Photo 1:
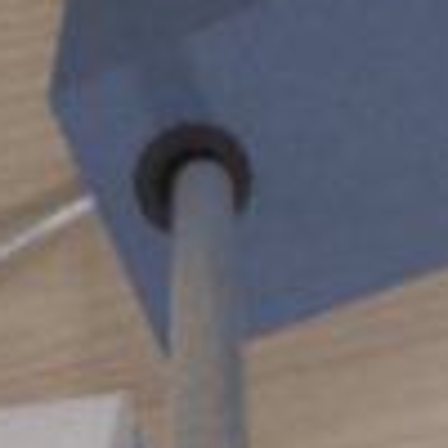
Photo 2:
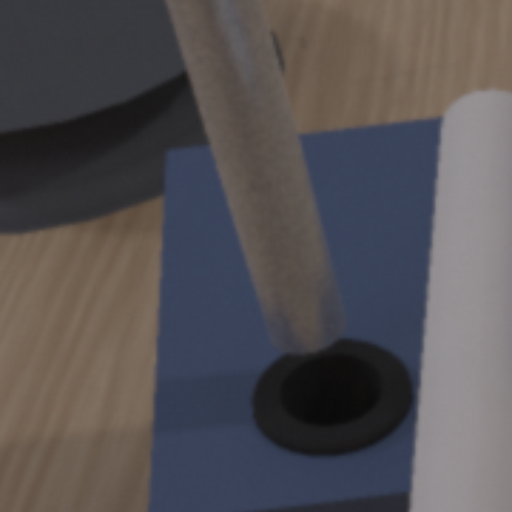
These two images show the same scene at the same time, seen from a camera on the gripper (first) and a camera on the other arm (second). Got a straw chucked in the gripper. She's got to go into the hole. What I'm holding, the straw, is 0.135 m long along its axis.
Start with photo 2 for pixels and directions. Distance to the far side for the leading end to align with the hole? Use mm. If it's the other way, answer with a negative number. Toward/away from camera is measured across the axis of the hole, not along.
-2.0
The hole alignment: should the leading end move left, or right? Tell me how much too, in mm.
1.3 mm right
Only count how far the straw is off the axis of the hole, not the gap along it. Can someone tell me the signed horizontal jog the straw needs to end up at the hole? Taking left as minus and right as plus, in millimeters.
+1.3 mm
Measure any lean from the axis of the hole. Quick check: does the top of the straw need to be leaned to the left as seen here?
No.
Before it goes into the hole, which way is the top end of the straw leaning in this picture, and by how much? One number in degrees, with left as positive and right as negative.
5.5°
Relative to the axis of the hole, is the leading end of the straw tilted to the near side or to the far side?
Near side
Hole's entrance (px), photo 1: (192,184)
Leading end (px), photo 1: (202,190)
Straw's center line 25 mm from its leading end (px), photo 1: (204,256)
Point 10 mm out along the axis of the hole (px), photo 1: (192,216)
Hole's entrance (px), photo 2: (331,389)
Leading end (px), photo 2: (308,328)
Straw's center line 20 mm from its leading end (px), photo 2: (258,152)
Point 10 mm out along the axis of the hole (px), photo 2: (319,310)
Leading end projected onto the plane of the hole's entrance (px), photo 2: (316,377)
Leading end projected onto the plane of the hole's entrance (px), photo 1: (202,169)
